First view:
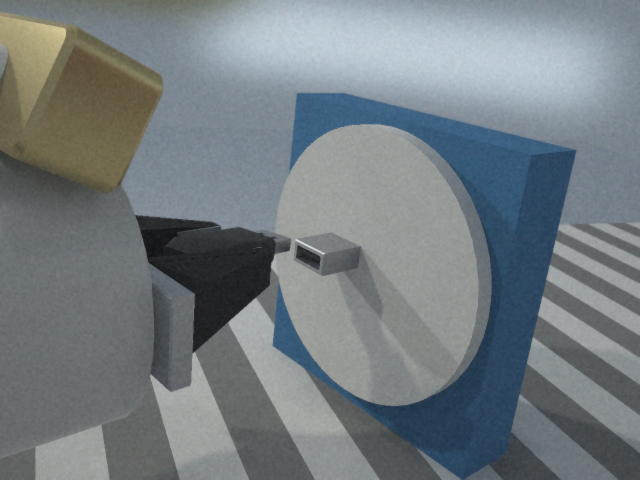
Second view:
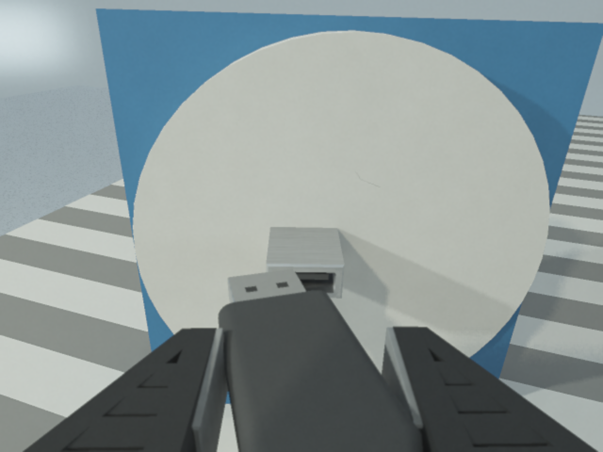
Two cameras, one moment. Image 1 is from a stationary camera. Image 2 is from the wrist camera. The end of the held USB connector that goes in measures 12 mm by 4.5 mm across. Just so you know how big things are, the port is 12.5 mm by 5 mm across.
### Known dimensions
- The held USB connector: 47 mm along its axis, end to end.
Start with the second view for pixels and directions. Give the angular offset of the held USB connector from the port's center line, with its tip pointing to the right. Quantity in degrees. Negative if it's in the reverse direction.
-14.3
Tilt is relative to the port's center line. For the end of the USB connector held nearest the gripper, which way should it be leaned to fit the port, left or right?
left
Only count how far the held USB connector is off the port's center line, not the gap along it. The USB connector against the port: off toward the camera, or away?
toward the camera
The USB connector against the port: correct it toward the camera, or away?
away
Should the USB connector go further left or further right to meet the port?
right
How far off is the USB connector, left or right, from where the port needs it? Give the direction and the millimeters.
8.2 mm left
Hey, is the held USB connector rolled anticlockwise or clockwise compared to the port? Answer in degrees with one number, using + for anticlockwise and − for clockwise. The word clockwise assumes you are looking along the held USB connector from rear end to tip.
1.3
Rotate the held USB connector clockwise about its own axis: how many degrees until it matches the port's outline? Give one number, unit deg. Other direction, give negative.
1.3
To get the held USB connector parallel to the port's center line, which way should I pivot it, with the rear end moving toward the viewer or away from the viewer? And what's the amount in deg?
6.4° away
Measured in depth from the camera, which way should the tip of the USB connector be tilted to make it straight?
Toward the camera
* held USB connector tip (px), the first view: [276, 240]
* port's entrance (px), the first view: [308, 257]
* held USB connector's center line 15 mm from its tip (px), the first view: [248, 245]
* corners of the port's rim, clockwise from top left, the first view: [297, 244], [320, 256], [319, 270], [295, 258]
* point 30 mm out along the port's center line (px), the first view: [234, 272]
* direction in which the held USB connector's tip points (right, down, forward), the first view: [0.55, -0.11, 0.83]
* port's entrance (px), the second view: [304, 282]
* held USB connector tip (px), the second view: [261, 283]
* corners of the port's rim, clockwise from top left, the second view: [273, 271], [336, 272], [334, 293], [273, 292]
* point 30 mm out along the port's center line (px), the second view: [308, 401]
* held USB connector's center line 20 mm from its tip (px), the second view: [287, 349]
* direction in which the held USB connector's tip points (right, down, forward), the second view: [-0.27, -0.34, 0.90]
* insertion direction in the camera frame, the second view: [-0.01, -0.44, 0.90]
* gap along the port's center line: 7.7 mm
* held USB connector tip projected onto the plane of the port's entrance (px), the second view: [264, 261]
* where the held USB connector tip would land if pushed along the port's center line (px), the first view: [294, 236]
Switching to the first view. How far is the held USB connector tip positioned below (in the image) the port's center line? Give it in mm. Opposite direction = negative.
-7.8
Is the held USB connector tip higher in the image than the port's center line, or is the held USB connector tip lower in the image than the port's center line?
higher
